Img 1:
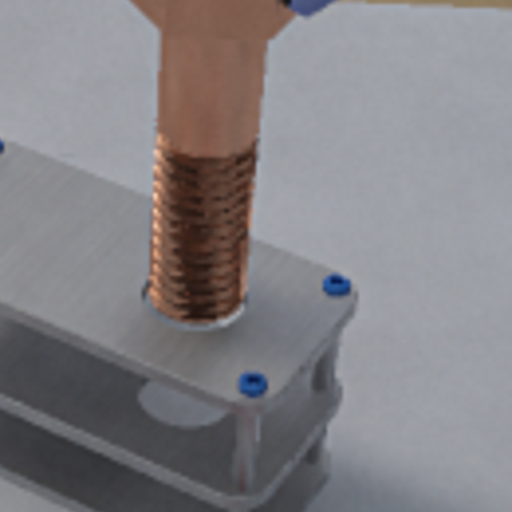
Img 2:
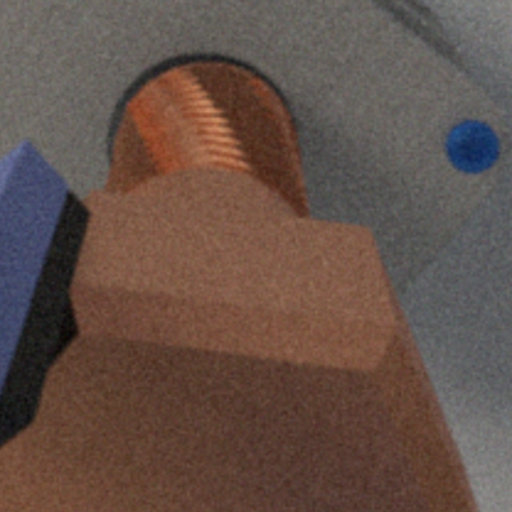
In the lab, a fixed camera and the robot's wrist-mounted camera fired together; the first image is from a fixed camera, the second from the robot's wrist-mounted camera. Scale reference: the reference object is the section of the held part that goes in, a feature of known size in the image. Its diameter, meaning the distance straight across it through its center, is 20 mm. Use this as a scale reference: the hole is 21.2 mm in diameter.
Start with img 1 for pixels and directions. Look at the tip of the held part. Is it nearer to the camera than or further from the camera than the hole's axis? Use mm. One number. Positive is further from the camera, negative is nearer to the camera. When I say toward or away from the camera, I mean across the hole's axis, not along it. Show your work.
Img 1: tip at (196, 295), hole at (193, 296)
Img 2: tip at (207, 145), hole at (202, 145)
Let g be the gap along the axis, d the offset away from img 1's camera, and s the offset to the right in img 1
s ≈ 0.5 mm
In img 1 it looks 0.3 mm out along the axis: 0.77 g + 0.64 d = 0.3
In img 2 it looks 0.0 mm out along the axis: 0.28 g - 0.95 d + 0.15 s = 0.0
Solving: g = 0.3 mm, d = 0.2 mm
So: +0.2
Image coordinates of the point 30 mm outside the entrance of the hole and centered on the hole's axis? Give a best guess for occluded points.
(202, 173)
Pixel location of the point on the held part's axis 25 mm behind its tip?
(203, 193)
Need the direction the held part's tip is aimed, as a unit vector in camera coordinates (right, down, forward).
[-0.02, 0.63, 0.77]
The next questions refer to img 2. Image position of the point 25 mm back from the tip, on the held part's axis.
(205, 218)
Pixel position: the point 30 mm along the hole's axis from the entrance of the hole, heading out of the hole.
(200, 237)
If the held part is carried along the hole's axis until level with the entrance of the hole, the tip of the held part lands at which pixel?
(207, 145)
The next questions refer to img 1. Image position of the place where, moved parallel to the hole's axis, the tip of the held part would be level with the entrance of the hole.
(196, 296)
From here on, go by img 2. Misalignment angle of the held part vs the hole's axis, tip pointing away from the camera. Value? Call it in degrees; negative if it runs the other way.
0
